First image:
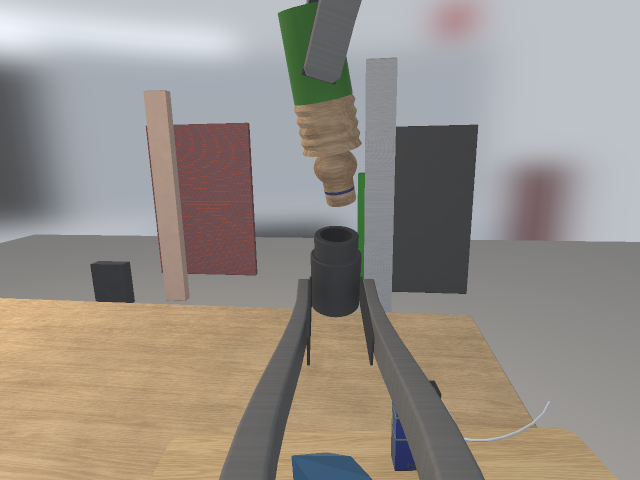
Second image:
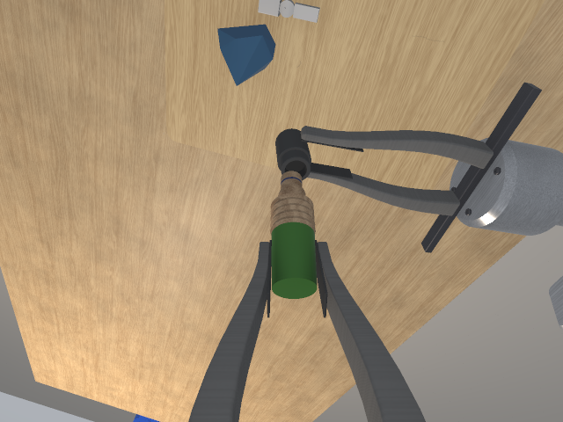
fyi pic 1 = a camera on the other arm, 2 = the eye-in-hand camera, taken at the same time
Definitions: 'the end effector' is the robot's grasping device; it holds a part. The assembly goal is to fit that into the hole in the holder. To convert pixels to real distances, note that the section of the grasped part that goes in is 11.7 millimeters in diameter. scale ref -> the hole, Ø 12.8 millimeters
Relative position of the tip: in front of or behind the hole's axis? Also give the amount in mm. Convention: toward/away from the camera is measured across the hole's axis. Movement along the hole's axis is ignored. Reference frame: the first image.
behind, 4.5 mm

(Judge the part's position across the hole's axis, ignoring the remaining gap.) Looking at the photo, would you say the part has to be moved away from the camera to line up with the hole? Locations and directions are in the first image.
No

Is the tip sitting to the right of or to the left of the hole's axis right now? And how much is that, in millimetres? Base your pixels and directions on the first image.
right, 1.7 mm

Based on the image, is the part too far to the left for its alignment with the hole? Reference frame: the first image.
No

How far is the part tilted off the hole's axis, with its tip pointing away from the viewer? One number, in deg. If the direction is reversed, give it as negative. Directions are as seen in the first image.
-1

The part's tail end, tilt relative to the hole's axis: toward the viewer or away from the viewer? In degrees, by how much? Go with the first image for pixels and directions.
away, 1°
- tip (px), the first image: (341, 201)
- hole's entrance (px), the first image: (336, 234)
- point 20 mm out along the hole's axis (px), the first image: (337, 186)
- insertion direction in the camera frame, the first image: [0.00, 0.90, 0.44]
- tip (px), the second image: (291, 178)
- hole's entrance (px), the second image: (295, 170)
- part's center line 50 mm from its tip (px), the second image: (293, 255)
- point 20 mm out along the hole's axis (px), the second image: (299, 190)
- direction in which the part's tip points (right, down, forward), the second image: [0.00, -0.77, 0.64]
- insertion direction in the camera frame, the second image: [-0.07, -0.64, 0.77]
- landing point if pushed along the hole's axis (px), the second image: (289, 166)
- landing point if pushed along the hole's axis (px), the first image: (340, 229)
